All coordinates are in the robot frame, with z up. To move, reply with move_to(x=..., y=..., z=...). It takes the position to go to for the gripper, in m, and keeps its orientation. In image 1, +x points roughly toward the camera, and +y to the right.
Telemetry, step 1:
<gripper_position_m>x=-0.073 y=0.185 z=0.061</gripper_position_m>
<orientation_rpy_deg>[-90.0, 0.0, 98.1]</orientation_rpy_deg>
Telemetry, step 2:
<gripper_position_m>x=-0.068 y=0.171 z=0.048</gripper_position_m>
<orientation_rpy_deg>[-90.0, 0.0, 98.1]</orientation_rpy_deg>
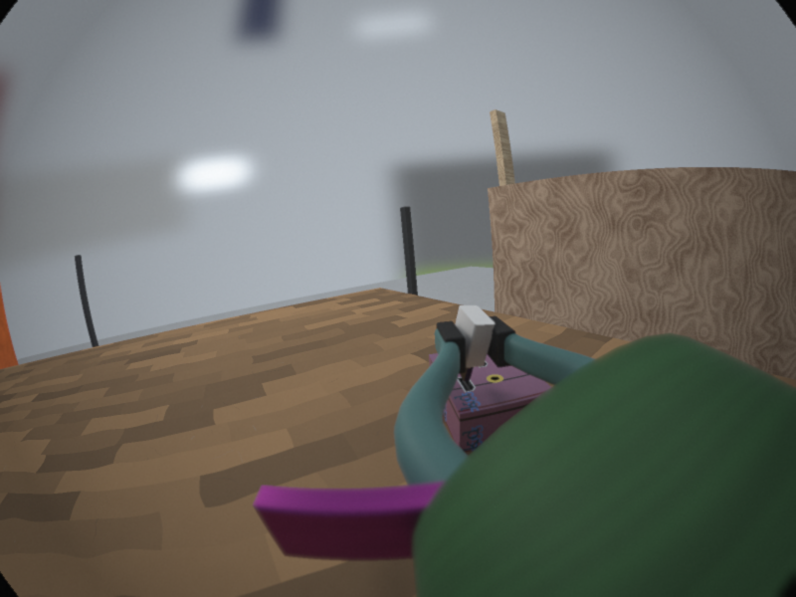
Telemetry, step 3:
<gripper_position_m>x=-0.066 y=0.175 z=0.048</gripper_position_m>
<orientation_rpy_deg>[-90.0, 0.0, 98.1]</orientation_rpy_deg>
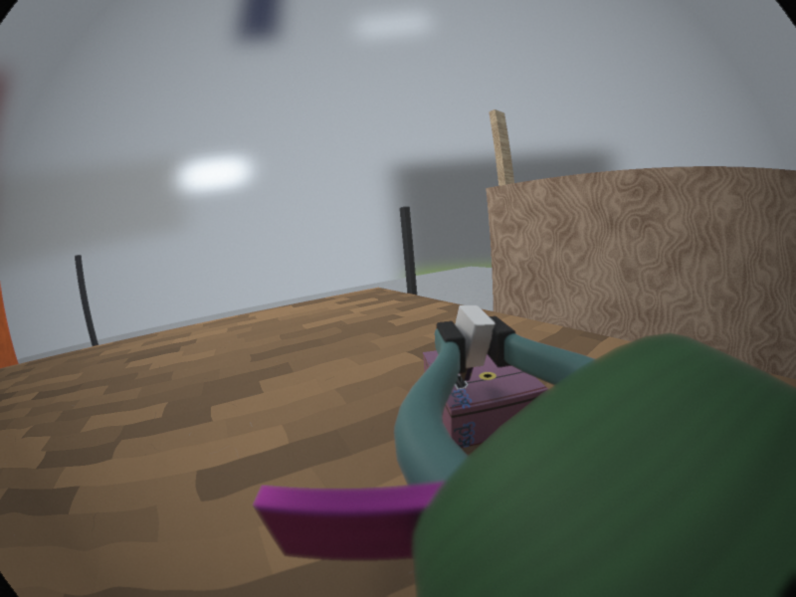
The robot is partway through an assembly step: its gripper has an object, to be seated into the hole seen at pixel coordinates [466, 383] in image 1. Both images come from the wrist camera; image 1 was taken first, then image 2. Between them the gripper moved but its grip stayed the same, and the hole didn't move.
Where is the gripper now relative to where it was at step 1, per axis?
x=0.007 y=-0.010 z=-0.013

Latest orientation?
[-90.0, 0.0, 98.1]

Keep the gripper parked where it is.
move_to(x=-0.066, y=0.175, z=0.048)
